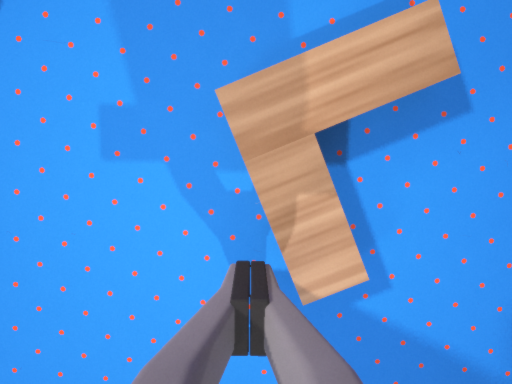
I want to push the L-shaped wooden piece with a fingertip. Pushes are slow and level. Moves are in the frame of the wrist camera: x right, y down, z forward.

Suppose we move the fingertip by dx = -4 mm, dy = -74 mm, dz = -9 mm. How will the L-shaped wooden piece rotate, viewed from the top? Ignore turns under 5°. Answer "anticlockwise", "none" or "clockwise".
clockwise

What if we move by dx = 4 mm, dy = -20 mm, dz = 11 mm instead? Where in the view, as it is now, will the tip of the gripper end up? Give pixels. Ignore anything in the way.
[258, 230]

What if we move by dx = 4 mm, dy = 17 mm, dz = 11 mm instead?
[259, 311]

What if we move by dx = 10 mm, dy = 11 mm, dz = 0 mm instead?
[273, 307]

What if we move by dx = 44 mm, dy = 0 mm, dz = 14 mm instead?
[343, 273]

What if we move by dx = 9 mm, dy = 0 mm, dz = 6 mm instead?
[270, 277]
